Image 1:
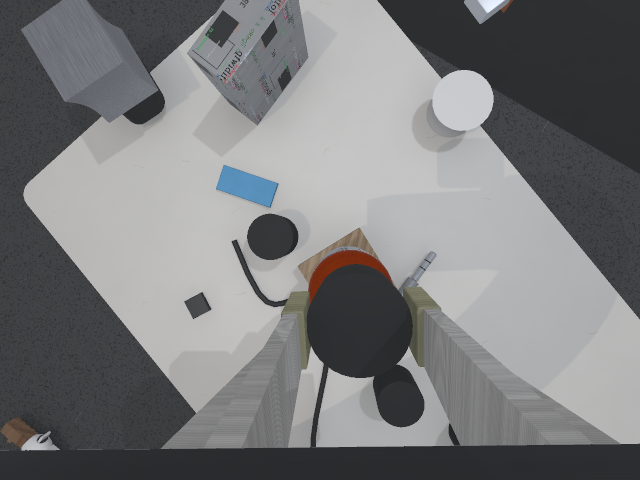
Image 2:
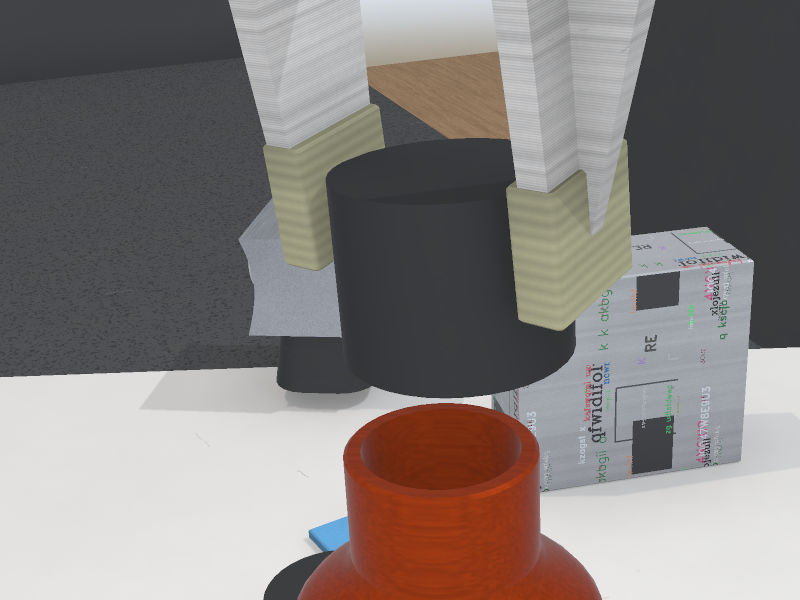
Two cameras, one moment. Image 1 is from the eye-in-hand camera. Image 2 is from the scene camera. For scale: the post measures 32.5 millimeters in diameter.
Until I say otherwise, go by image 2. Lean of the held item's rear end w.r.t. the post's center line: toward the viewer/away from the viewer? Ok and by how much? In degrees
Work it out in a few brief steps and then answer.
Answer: Leading end at [459, 347]
30 mm back along its center line: [447, 169]
If it were straight, that would be at [452, 170]
The difference has a component of 1.4 px away from the viewer
At about 1.87 px/mm, that's 1.4 / 1.87 = 0.7 mm
Its rear end leans asin(0.7 / 30) = 1° that way, so its leading end points toward the viewer
So: Away, 1 degree

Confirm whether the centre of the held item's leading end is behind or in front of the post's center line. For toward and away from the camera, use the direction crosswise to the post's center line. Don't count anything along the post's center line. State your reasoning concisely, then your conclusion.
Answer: Image 2: leading end at [459, 347], post at [440, 447]
Image 1: leading end at [356, 304], post at [353, 306]
Let g be the gap along the axis, d the offset away from image 2's camera, and s the offset to the right in image 2
s ≈ 3.7 mm
In image 2 it looks 15.9 mm out along the axis: 0.87 g + 0.5 d - 0.01 s = 15.9
In image 1 it looks -0.6 mm out along the axis: 0.26 g - 0.86 d - 0.45 s = -0.6
Solving: g = 16.2 mm, d = 3.7 mm
So: Behind

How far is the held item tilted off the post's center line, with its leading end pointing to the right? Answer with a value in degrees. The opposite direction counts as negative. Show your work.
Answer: Leading end at [459, 347]
30 mm back along its center line: [447, 169]
If it were straight, that would be at [452, 170]
The difference has a component of 5.5 px to the left
At about 6.51 px/mm, that's 5.5 / 6.51 = 0.8 mm
Its rear end leans asin(0.8 / 30) = 2° that way, so its leading end points to the right
So: 2
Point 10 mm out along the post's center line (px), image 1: [354, 311]
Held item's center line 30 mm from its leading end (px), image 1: [358, 325]
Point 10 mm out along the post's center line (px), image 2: [438, 393]
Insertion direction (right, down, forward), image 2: [0.05, 0.92, 0.39]
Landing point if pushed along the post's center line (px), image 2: [462, 435]
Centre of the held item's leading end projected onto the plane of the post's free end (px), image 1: [354, 296]
